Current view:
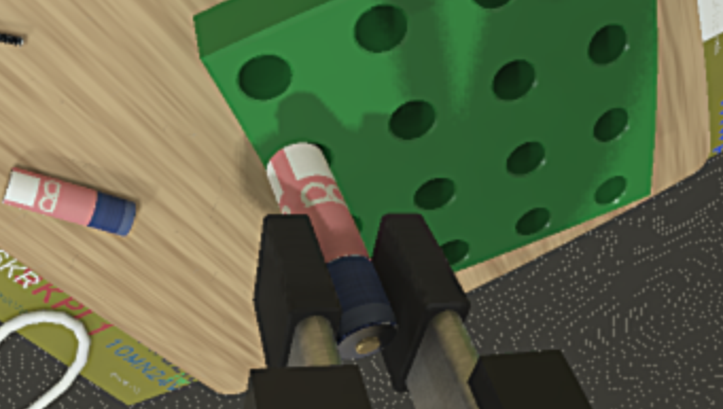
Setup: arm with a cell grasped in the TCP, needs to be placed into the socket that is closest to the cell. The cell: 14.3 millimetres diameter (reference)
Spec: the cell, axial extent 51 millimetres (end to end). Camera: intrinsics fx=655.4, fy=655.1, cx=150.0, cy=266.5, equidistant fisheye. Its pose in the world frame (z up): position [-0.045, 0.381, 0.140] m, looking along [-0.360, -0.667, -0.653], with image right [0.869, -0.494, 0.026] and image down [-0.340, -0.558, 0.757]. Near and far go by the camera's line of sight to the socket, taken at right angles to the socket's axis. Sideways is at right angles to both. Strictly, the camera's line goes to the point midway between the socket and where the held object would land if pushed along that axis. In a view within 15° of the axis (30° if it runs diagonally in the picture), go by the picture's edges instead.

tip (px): [294, 164]
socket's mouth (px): [265, 79]
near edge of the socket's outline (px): [258, 57]
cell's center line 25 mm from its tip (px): [328, 244]
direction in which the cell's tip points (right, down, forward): [-0.16, -0.79, 0.59]
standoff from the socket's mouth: 43.2 mm
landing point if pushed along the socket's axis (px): [266, 68]
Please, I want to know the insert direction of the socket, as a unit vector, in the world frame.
[0.00, 0.00, -1.00]
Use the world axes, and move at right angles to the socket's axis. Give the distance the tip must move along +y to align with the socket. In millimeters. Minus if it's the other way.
-3.5
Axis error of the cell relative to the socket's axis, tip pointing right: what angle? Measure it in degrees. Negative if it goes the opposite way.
-5.9
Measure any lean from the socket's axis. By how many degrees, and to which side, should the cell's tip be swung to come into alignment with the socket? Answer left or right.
5.9 degrees, right
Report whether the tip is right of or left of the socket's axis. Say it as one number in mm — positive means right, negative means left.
1.1
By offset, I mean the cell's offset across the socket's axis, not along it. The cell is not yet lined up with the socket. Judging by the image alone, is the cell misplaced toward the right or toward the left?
Toward the right
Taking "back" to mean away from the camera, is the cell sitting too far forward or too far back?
too far forward
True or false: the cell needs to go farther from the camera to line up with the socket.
True
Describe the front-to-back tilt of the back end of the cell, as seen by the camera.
Leaning away from the camera
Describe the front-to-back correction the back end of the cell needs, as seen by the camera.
Leaning toward the camera
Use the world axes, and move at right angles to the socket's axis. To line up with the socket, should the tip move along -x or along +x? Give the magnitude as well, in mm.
1.7 mm -x
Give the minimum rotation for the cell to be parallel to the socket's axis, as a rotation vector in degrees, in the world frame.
[-7, -5, 0]
